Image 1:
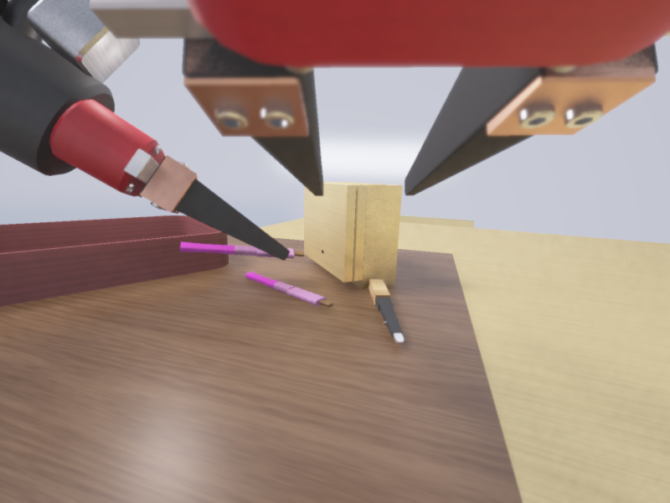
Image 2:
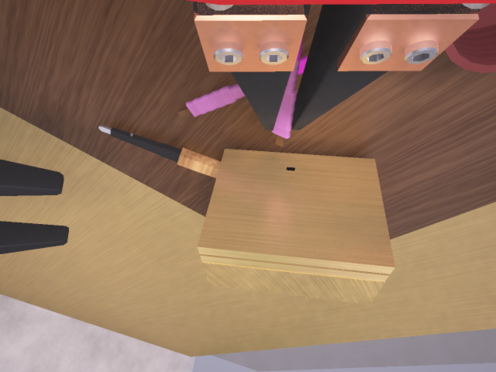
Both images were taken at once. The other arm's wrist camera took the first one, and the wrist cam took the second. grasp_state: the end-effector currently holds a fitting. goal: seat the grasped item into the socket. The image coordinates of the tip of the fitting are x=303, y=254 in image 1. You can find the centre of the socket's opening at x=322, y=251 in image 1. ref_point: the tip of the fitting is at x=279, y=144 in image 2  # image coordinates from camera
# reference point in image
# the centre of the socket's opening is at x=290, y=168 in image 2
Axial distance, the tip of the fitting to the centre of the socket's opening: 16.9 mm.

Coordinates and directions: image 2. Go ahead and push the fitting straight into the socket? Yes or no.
No. Swing the fitting's tail end 3.2° left and 7.1° away from the camera, pivoting on its tip. Twist it 23.9° counterclockwise, as seen from its tail end. Move the fitting 6.3 mm right and 0.9 mm away from the camera. Then guide it straight in.
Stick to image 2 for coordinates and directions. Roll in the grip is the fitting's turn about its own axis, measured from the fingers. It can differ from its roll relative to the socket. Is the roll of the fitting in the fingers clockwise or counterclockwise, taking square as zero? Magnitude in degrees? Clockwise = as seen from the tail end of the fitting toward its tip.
Unclear from this view: somewhere between 71.0° clockwise and 24.0° clockwise. I'd look again from closer, or from another side.
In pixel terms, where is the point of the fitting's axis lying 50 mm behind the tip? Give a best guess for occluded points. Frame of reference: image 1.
x=227, y=249
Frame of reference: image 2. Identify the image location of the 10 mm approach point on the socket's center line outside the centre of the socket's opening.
x=292, y=154
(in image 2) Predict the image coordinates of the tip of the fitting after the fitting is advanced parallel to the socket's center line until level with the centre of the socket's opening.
x=278, y=169
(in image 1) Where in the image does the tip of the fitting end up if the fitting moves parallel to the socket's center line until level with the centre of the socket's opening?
x=326, y=252
